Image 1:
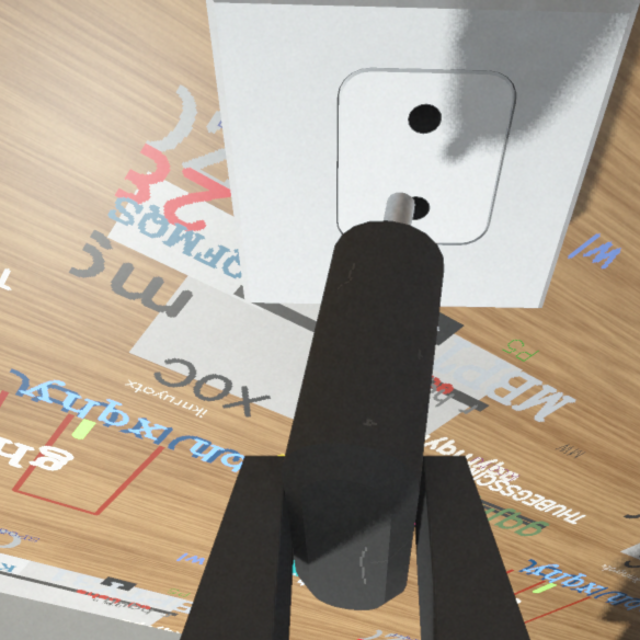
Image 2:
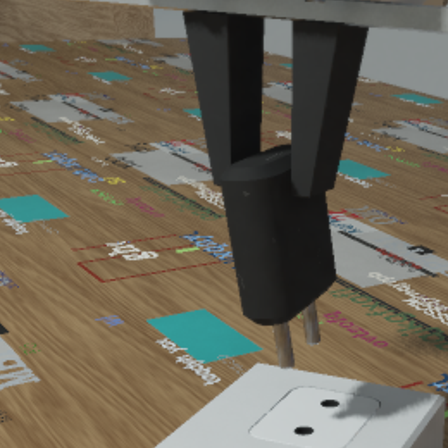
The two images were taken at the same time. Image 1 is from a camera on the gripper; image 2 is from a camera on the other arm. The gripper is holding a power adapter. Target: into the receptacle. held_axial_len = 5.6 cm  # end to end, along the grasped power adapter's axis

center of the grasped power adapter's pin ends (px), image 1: x=398, y=248
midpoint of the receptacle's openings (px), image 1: x=419, y=166
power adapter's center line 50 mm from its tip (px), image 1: x=354, y=509
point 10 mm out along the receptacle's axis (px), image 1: x=422, y=203
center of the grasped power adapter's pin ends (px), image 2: x=300, y=354
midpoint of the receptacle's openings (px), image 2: x=317, y=416
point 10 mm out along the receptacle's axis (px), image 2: x=317, y=386
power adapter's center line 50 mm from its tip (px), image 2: x=274, y=179
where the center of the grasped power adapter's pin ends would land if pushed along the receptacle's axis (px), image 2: x=301, y=416
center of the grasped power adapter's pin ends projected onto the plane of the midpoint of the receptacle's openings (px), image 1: x=395, y=172
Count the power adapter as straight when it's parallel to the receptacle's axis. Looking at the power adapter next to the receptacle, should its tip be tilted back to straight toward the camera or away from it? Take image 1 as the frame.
Its tip should be tilted back toward the camera.
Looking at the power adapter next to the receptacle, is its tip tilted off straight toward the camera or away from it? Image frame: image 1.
Its tip is tilted off away from the camera.
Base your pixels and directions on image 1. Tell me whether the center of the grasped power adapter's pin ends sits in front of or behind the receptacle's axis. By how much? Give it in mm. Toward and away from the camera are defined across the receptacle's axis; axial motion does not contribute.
behind, 0.9 mm
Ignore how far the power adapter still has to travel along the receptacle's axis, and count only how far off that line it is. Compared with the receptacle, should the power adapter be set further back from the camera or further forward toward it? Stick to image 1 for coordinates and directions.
Further forward
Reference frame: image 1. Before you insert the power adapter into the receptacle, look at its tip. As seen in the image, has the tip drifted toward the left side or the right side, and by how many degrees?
The right side, 8 degrees
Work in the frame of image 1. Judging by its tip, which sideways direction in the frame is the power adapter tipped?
Right
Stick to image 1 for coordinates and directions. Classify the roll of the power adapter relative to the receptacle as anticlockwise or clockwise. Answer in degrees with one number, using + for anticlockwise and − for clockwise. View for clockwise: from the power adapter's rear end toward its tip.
1
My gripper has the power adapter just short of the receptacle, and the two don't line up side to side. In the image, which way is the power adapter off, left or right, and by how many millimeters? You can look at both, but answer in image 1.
Left, 4.5 mm
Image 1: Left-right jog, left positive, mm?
-4.5 mm
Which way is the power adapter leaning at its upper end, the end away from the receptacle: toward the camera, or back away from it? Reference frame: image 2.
Back away from it
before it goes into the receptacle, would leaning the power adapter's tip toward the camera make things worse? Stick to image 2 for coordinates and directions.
yes
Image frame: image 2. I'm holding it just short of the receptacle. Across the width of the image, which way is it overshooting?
To the left.
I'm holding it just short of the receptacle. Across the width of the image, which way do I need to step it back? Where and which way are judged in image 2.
To the right.
